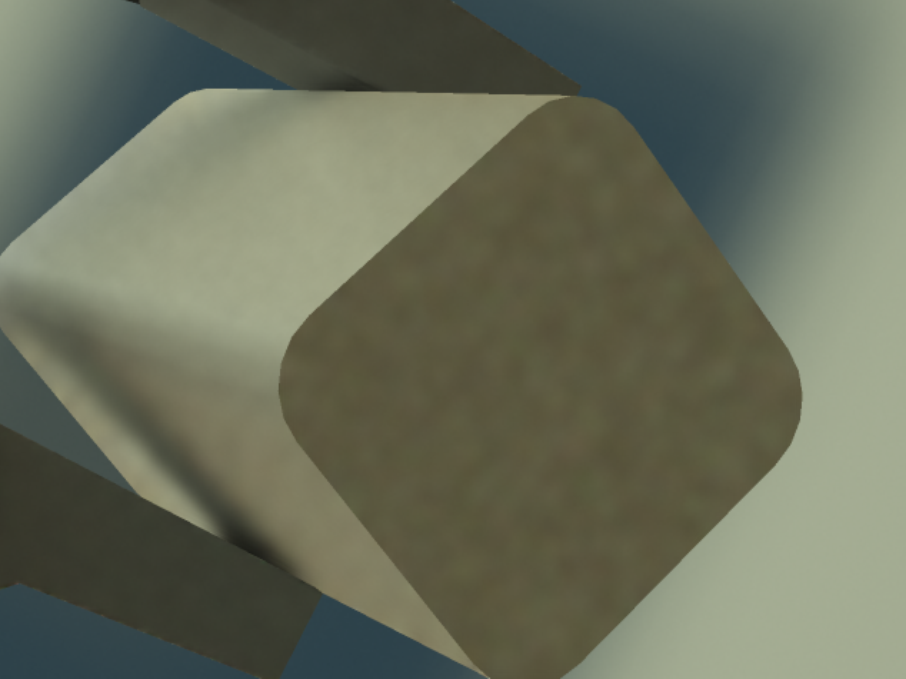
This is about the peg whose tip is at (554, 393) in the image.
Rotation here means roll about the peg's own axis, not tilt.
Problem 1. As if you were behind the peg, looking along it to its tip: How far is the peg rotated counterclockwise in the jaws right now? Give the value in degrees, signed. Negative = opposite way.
21
